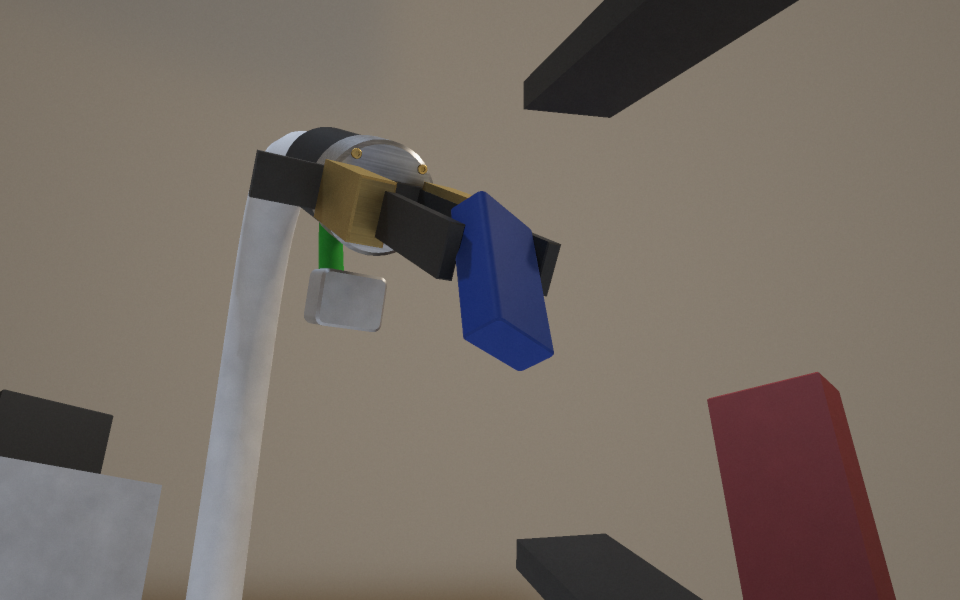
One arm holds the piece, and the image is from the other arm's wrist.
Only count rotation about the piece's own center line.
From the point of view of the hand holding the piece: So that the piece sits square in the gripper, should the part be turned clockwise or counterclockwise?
Clockwise
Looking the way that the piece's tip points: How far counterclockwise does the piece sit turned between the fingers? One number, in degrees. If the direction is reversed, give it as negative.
24
